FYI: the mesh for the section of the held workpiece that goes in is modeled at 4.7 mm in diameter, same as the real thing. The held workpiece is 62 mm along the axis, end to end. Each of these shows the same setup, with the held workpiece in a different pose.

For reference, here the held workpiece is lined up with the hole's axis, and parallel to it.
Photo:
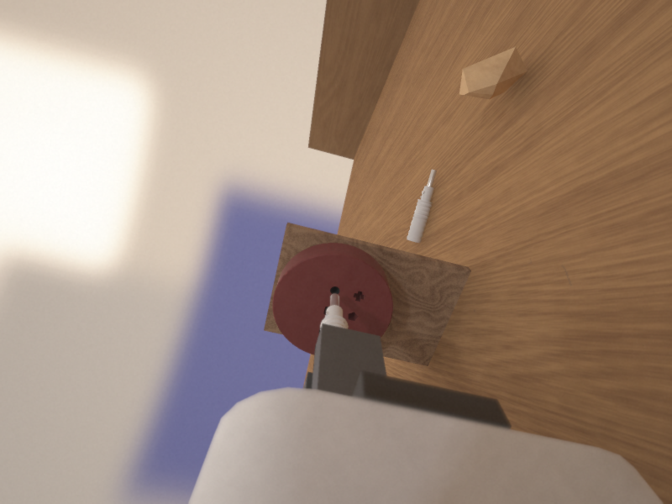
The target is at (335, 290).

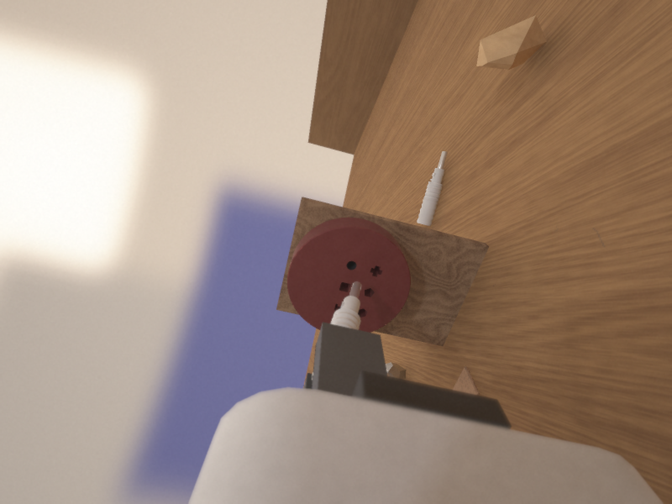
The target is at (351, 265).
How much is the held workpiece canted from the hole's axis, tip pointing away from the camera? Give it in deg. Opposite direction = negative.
-6.4
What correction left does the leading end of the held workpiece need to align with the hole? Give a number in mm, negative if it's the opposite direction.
1.9
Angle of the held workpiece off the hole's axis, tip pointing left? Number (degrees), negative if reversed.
-13.9
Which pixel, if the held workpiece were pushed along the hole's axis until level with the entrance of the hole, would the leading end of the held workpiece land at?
(356, 276)
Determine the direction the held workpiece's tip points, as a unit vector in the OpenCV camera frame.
[0.23, -0.50, 0.84]

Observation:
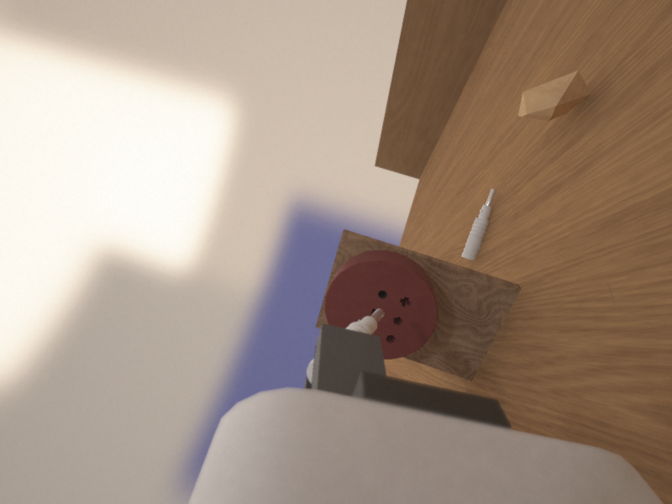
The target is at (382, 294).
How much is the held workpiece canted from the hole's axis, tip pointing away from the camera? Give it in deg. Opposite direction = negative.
2.9
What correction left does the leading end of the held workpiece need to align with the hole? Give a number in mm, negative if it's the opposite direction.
0.3
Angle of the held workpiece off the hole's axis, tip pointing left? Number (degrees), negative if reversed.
-16.6
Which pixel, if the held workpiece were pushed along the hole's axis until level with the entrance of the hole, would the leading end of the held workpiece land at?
(383, 292)
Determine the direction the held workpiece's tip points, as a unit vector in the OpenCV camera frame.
[0.46, -0.23, 0.86]

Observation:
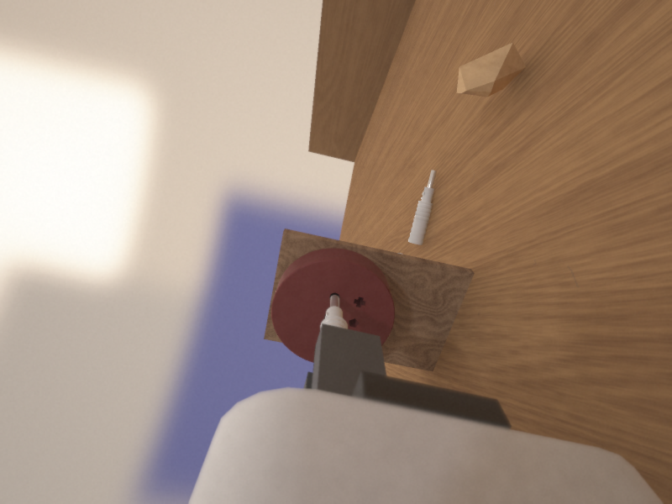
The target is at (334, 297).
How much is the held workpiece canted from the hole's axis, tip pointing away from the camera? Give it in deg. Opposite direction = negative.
0.5
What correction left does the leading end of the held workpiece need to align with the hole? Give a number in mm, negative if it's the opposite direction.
0.1
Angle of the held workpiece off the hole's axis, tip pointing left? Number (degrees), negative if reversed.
0.0
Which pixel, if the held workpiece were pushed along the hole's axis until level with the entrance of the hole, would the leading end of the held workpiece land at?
(334, 297)
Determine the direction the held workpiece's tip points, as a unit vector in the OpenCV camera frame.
[0.01, -0.37, 0.93]

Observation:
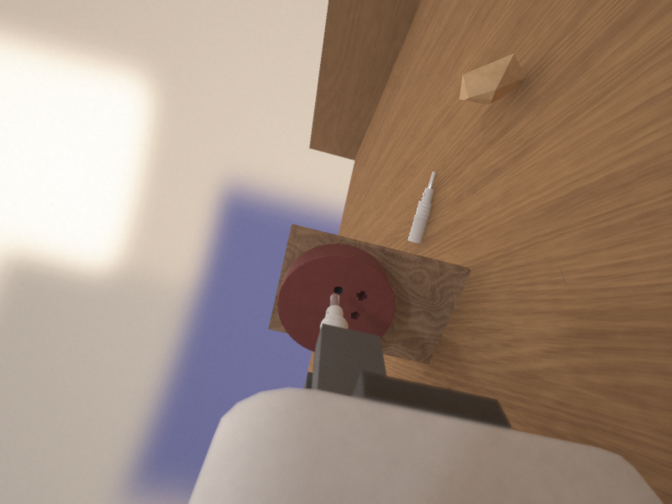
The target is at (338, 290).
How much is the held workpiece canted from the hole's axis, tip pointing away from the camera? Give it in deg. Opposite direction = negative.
0.0
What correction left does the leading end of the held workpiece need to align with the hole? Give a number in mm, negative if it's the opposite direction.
-1.7
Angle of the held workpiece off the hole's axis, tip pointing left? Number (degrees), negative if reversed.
0.0
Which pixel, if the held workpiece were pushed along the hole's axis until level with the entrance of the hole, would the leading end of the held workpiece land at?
(335, 286)
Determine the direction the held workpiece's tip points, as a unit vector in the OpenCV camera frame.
[0.01, -0.39, 0.92]

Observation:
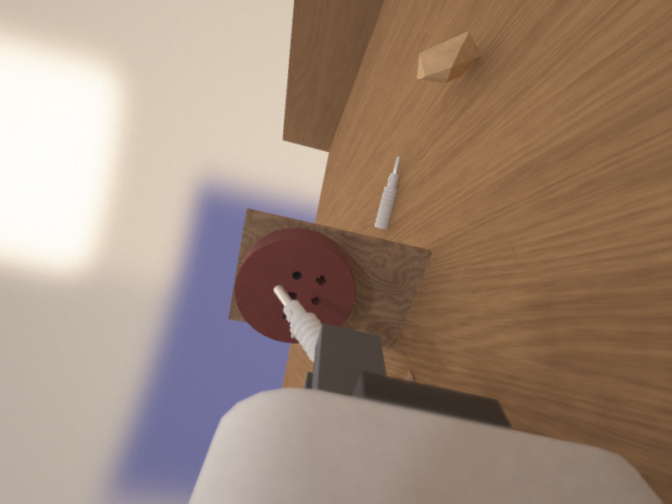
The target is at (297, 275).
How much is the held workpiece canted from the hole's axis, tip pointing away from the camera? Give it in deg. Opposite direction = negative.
-6.7
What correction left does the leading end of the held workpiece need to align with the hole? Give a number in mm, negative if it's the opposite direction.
-8.6
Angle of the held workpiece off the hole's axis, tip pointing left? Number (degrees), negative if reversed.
31.5
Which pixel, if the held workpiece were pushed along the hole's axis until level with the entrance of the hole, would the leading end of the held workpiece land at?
(281, 270)
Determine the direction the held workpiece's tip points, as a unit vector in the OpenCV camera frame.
[-0.54, -0.51, 0.67]

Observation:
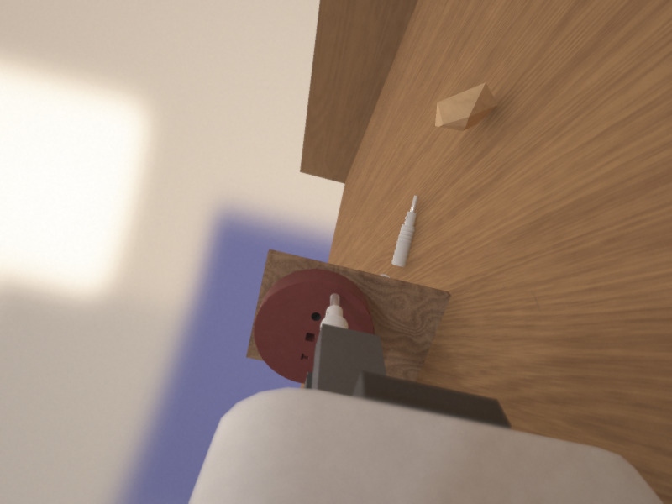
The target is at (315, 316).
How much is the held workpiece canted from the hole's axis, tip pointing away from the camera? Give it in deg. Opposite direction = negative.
-3.6
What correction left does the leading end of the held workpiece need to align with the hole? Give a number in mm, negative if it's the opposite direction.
9.7
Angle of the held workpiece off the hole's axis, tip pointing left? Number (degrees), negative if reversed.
-0.9
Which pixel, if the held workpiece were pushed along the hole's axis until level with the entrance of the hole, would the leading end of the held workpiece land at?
(334, 294)
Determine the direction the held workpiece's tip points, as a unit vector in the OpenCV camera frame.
[0.01, -0.39, 0.92]

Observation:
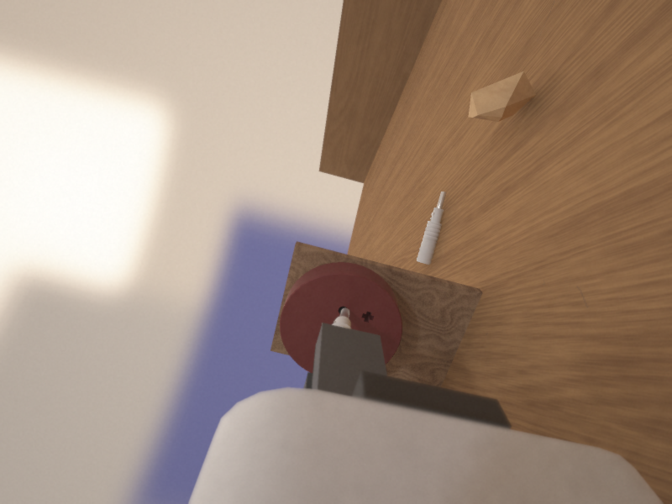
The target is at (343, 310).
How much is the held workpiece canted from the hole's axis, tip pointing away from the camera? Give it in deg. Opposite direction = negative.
5.4
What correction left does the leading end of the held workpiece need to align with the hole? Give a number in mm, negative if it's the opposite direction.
1.2
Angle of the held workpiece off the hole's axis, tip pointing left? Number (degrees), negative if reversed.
-4.8
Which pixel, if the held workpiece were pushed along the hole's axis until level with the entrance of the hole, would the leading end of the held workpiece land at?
(345, 311)
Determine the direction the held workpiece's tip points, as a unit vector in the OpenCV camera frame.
[0.12, -0.23, 0.96]
